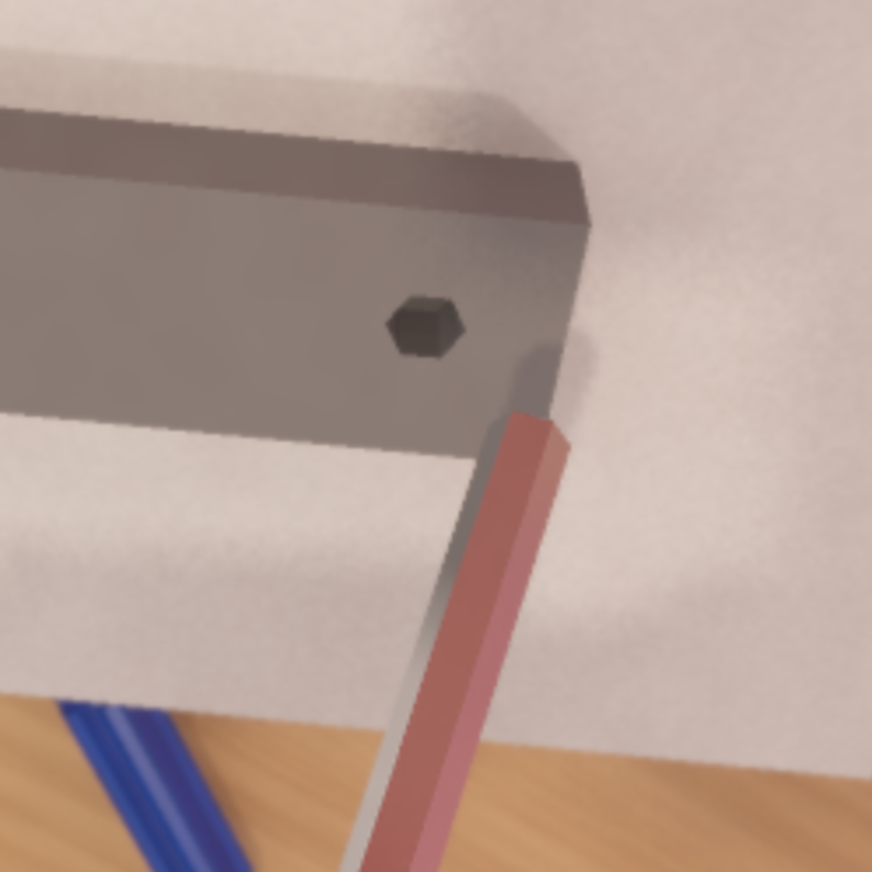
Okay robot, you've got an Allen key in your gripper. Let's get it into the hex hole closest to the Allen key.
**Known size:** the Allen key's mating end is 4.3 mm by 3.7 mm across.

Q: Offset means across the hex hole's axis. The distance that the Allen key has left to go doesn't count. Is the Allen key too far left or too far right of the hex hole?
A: right
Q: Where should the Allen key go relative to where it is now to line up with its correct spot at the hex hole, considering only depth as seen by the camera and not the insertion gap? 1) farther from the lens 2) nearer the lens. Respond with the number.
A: 1
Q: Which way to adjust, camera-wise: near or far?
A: Far.
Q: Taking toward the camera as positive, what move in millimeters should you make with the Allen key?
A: -5.2 mm
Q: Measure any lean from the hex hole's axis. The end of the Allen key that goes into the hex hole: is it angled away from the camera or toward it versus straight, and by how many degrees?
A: Toward the camera, 22°
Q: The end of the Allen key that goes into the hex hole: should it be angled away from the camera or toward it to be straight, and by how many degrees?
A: Away from the camera, 22°
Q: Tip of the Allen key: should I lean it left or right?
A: Left.
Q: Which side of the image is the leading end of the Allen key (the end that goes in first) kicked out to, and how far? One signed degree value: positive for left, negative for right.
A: -21°
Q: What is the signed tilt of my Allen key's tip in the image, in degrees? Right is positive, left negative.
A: 21°
